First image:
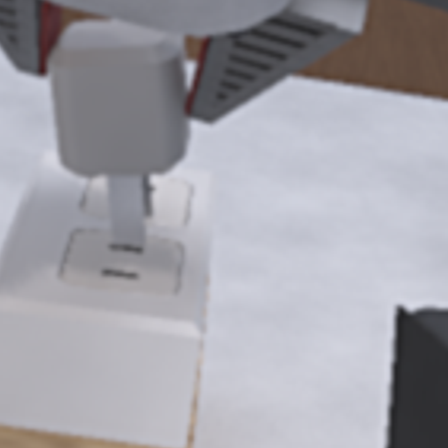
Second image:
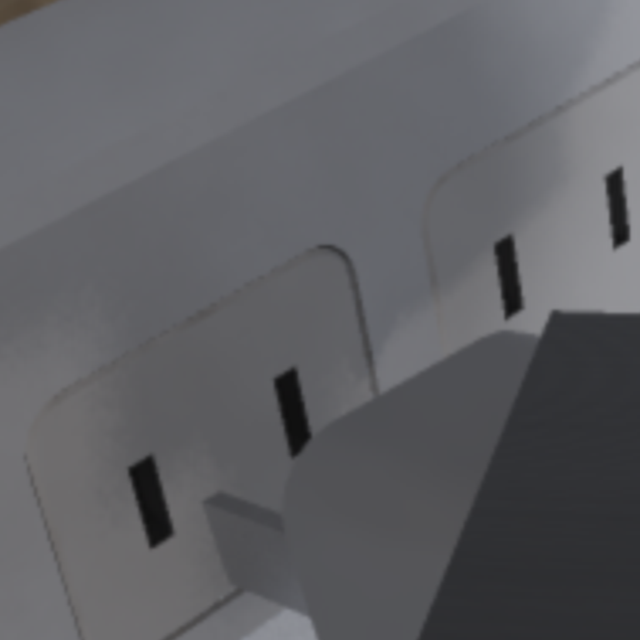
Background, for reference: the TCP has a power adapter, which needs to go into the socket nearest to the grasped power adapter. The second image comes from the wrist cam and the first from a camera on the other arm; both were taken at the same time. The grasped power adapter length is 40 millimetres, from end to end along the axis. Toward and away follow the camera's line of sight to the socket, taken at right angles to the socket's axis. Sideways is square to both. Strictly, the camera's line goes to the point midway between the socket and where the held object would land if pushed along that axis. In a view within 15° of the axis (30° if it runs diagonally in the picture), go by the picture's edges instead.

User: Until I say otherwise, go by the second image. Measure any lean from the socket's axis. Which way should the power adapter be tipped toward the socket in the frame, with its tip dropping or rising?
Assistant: rising
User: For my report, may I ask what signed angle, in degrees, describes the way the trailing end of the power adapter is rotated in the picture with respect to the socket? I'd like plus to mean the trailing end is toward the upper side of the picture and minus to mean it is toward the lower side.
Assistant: +5°
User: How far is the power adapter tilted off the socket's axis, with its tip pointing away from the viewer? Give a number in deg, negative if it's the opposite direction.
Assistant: 10
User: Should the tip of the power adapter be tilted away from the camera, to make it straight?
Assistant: No
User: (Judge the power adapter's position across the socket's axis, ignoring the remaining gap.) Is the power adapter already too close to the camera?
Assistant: No
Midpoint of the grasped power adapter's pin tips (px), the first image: (133, 231)
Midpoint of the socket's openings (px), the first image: (123, 261)
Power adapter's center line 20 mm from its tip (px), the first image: (124, 134)
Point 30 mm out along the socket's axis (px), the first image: (140, 115)
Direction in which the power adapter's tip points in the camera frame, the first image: [0.11, 0.88, 0.46]
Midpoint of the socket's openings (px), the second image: (224, 456)
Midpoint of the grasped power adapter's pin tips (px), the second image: (296, 492)
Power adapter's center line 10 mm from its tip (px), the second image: (383, 523)
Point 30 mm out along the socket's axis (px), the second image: (531, 617)
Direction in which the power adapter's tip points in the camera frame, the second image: [-0.68, -0.15, 0.71]
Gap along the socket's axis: 6 mm
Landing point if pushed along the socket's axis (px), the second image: (241, 463)
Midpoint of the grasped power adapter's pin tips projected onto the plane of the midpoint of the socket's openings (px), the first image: (130, 259)
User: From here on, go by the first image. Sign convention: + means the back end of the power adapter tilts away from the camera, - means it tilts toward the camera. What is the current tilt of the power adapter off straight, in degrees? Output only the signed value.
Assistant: -2
